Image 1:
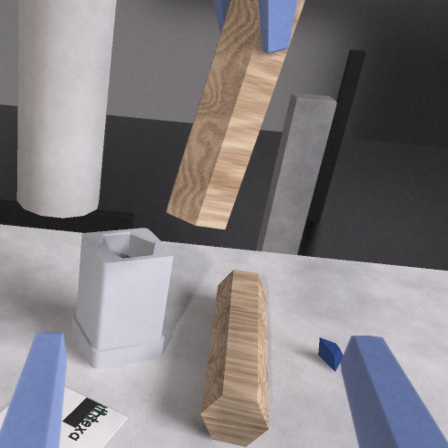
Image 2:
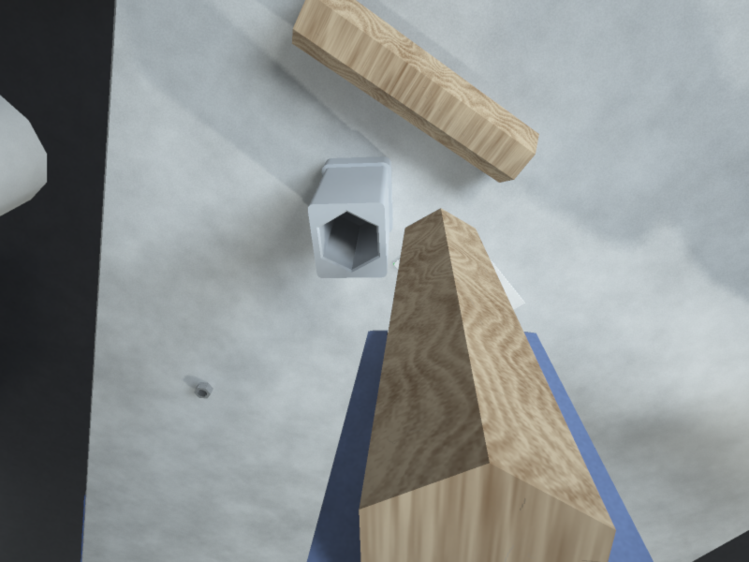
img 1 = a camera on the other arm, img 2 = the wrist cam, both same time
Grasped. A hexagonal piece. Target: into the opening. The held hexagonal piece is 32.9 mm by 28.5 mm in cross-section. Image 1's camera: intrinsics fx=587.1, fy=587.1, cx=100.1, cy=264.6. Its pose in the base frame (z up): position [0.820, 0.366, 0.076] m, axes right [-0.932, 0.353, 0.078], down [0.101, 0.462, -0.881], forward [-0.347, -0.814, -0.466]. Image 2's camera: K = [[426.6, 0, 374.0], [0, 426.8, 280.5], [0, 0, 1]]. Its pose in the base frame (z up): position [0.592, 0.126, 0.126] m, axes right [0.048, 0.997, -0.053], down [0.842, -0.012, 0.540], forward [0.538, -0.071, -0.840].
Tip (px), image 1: (195, 216)
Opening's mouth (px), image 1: (126, 244)
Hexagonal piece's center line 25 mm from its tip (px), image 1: (211, 166)
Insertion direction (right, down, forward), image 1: [-0.08, 0.88, 0.47]
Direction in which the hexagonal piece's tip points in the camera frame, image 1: [-0.25, 0.90, 0.35]
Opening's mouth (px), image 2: (349, 242)
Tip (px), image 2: (439, 247)
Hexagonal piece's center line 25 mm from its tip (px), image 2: (441, 267)
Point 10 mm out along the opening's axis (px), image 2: (346, 252)
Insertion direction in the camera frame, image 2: [0.05, -0.54, 0.84]
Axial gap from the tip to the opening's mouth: 33.7 mm
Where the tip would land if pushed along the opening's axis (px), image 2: (433, 214)
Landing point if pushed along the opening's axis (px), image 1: (185, 277)

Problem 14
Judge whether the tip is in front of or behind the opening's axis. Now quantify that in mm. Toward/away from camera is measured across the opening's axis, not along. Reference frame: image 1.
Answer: In front, 30.0 mm

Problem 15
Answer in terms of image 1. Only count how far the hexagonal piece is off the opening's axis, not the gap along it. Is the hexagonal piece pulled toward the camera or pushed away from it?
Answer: pulled

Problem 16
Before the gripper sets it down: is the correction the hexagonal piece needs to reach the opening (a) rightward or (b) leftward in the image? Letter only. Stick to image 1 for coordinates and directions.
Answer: b

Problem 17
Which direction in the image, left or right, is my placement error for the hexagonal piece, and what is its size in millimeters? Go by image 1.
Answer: Right, 33.1 mm

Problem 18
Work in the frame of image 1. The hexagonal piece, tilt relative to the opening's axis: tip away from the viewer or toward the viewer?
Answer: Toward

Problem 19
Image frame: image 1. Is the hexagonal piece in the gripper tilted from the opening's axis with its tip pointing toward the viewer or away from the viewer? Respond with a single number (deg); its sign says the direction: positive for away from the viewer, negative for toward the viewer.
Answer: -8

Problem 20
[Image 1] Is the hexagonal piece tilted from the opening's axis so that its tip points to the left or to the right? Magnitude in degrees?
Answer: Left, 9 deg

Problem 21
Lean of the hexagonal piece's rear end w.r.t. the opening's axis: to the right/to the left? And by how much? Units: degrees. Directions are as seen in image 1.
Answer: Right, 9 deg

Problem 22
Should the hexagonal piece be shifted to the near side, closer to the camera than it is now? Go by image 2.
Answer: No

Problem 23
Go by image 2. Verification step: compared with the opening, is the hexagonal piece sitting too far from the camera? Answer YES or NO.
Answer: NO
